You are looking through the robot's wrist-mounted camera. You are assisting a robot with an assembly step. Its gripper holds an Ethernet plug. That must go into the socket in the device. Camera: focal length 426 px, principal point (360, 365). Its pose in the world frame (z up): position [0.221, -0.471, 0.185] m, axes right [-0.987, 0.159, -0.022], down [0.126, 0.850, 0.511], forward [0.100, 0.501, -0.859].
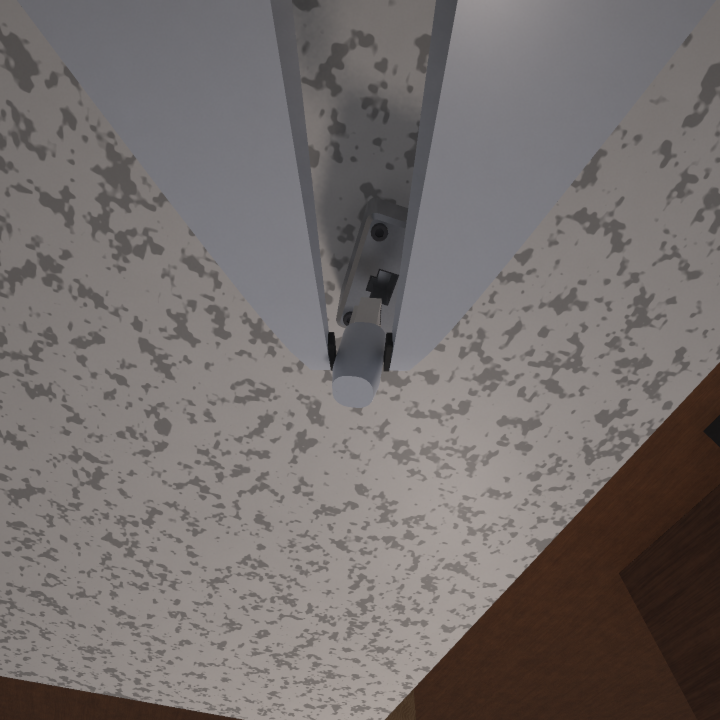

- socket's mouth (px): (383, 287)
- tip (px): (371, 312)
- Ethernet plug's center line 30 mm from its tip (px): (357, 372)
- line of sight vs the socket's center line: 20°
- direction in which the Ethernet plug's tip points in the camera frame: [0.15, -0.64, 0.76]
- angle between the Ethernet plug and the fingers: 66°
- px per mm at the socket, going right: 2.7
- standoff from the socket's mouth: 23.0 mm
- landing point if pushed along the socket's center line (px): (371, 287)
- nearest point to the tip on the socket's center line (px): (385, 312)
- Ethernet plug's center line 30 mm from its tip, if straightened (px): (371, 357)

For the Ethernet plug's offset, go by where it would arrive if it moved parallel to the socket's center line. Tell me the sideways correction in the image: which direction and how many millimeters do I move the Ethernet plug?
Right, 4.6 mm

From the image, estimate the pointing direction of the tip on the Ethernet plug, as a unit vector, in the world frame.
[-0.15, -0.14, -0.98]

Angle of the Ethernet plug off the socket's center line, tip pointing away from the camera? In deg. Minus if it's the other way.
-9

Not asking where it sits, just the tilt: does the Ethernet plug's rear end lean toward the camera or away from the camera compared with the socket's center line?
away

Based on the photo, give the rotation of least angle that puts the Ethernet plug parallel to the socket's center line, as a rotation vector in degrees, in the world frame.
[8, -9, 0]

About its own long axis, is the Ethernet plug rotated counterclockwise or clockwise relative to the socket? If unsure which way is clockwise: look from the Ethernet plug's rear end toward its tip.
counterclockwise

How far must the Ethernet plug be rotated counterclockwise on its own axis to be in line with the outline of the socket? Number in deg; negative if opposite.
-17

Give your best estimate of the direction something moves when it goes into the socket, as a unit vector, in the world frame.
[0.00, 0.00, -1.00]

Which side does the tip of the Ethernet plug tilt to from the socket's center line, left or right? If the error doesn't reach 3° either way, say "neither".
right

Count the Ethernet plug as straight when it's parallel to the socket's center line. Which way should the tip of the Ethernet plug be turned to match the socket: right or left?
Left
